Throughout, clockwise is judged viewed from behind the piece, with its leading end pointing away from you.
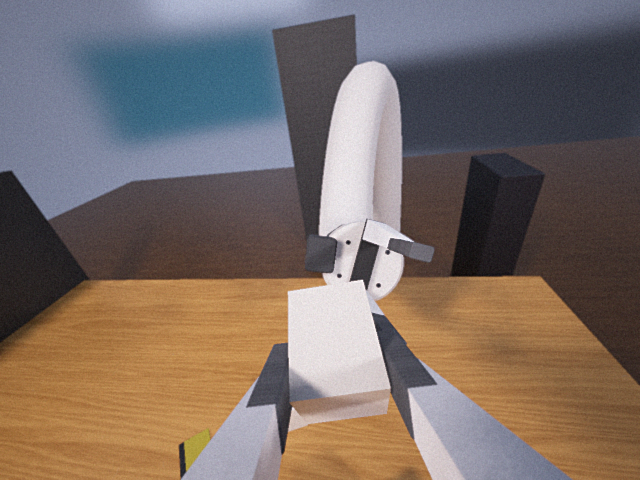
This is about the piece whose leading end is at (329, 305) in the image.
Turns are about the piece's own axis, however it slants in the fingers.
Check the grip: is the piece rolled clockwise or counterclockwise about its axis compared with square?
counterclockwise
